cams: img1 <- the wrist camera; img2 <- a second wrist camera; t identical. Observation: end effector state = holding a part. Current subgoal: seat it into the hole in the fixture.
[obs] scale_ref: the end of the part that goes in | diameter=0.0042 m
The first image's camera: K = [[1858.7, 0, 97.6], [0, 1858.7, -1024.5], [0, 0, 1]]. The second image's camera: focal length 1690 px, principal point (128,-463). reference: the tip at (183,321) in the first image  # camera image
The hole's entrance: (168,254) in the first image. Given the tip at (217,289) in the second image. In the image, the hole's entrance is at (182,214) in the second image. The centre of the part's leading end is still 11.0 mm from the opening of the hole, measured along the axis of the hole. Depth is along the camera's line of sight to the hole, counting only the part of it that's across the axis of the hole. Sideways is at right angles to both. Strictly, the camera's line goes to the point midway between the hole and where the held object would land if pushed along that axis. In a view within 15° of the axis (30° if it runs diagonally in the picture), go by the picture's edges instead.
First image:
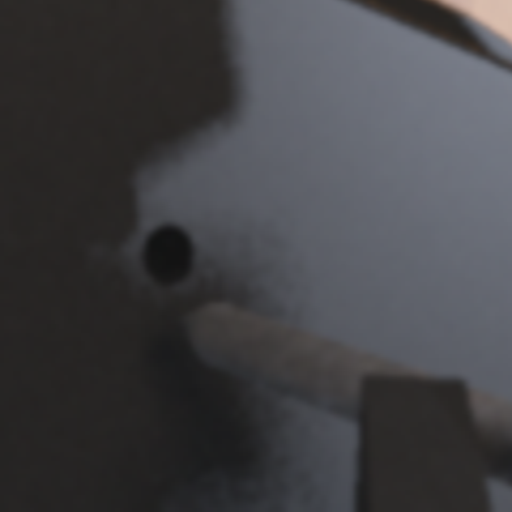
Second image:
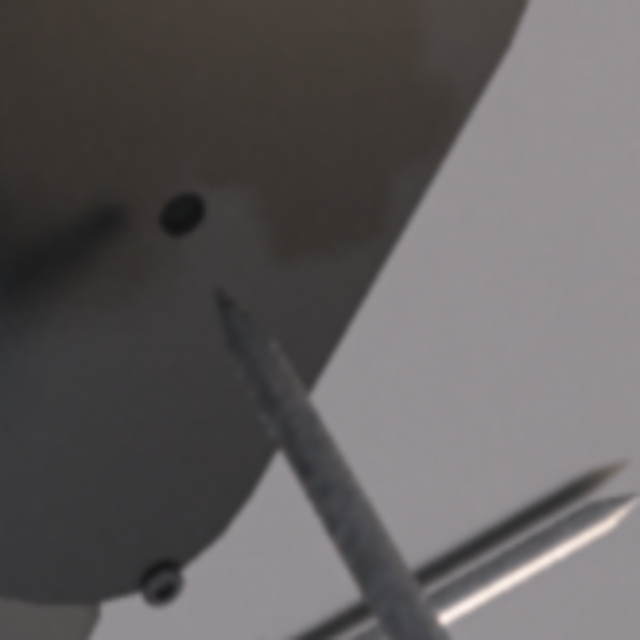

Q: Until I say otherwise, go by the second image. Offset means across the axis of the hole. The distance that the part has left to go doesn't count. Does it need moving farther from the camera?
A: Yes.
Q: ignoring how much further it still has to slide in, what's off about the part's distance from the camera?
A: it's too close
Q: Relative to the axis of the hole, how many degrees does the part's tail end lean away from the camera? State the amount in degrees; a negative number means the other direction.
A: 21
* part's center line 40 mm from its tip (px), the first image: (444,418)
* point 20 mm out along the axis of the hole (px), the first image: (201,353)
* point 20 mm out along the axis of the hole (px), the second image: (269,359)
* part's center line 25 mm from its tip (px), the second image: (373,560)
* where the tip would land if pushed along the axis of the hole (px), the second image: (172,213)
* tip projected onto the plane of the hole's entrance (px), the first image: (166,269)
